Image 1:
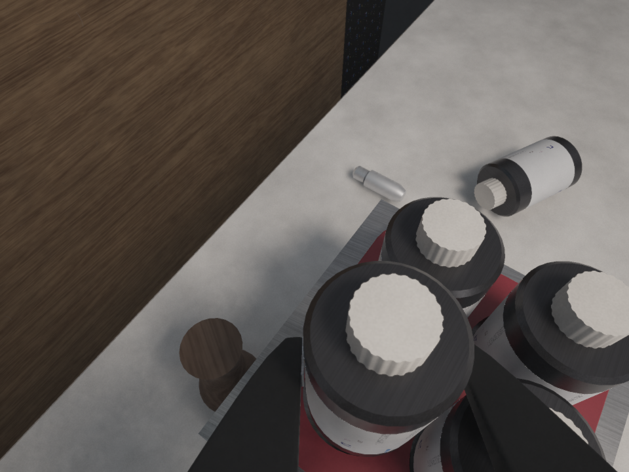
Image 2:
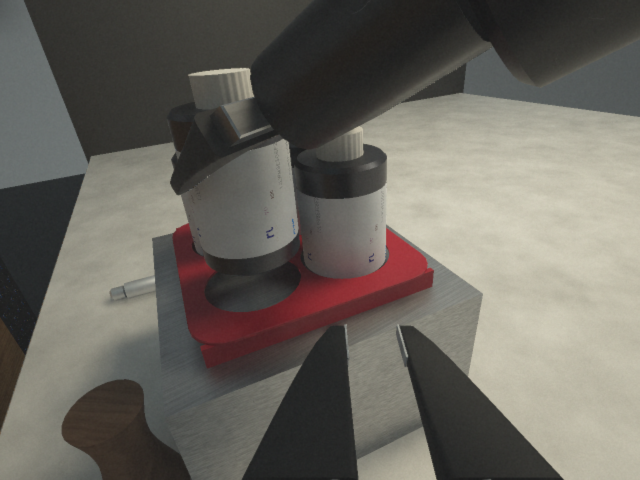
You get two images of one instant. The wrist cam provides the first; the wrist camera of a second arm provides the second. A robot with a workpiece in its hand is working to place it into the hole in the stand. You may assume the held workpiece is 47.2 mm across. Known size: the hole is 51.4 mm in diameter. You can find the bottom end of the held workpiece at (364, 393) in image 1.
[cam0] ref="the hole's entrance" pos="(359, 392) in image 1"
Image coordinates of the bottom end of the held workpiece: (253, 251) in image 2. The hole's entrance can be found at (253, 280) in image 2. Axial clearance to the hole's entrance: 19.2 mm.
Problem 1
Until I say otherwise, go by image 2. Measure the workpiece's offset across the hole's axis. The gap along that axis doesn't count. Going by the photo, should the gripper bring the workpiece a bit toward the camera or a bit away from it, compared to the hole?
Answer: A bit away from the camera, 3.3 mm.
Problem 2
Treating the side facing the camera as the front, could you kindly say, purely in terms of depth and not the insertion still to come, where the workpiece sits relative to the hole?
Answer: In front of it
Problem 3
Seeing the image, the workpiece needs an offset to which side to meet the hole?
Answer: The left
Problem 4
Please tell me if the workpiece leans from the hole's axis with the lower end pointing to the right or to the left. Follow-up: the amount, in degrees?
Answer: 0°
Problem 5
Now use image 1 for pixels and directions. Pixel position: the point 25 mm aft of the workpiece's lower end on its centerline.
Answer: (370, 377)
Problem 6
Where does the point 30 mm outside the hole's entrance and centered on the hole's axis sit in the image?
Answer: (366, 375)
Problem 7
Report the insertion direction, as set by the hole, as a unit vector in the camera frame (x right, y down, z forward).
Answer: [0.00, 0.54, 0.84]
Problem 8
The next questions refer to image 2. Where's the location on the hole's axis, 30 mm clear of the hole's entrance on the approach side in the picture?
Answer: (243, 230)
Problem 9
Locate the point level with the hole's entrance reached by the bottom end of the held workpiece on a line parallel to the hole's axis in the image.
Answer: (259, 282)
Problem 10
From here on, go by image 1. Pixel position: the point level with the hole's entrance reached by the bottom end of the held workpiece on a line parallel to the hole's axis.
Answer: (360, 403)
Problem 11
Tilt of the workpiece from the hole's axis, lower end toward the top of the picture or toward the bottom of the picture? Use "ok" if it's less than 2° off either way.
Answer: ok
